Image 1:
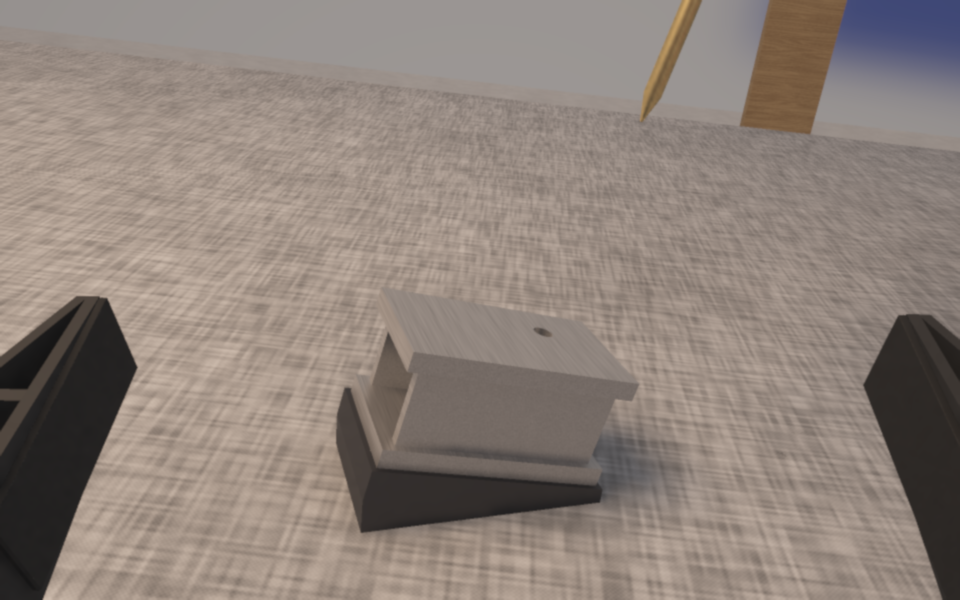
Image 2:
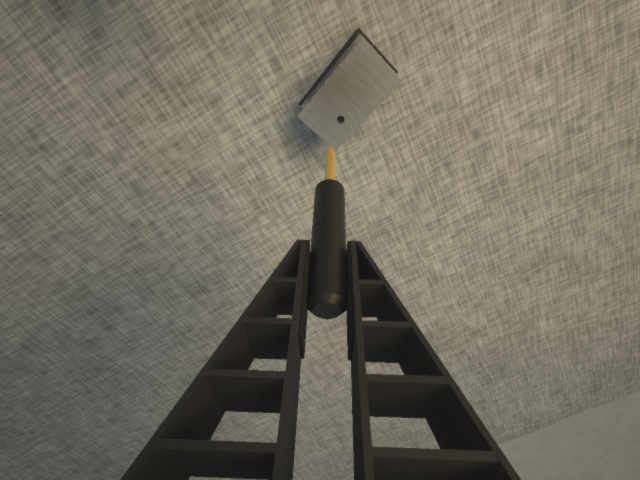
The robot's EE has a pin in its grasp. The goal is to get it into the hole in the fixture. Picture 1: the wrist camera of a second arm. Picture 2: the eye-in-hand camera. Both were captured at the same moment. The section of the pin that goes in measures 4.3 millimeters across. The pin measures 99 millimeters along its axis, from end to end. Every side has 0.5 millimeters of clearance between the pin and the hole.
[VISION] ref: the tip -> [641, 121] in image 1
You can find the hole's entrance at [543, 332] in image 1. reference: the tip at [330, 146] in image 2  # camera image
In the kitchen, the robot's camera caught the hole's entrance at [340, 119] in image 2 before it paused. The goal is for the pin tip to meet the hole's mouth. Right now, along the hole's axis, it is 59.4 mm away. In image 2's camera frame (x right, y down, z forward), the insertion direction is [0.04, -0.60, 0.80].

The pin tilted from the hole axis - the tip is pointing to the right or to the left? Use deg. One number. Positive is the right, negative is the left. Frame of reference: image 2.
0
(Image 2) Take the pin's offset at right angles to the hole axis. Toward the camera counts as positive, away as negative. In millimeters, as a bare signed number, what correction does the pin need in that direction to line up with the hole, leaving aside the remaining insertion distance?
-4.3
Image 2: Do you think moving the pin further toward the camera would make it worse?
Yes
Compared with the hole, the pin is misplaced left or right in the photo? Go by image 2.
Left
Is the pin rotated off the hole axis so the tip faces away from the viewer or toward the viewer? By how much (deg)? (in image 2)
Toward, 8 degrees
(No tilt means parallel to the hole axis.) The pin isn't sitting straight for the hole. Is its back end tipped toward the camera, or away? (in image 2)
Away
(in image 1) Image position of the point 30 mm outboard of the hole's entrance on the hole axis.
[582, 227]
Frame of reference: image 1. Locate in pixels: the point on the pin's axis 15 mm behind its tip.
[667, 59]
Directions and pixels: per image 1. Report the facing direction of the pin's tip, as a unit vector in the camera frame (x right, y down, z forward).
[-0.36, 0.91, 0.22]
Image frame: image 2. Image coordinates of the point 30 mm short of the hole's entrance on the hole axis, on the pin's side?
[341, 135]
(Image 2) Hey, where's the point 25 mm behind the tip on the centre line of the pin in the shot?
[330, 173]
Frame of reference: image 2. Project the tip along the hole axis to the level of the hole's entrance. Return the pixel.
[332, 113]
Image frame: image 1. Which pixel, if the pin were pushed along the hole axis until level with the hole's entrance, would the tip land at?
[555, 345]
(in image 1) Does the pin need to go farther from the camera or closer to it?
Farther from the camera, by 5.7 mm.
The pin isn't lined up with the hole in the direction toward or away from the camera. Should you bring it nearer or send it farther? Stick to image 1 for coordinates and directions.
Farther
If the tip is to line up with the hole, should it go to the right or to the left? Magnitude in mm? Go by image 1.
Left, 4.2 mm
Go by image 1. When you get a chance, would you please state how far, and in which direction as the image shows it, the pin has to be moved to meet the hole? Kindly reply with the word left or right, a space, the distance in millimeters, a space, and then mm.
left 4.2 mm
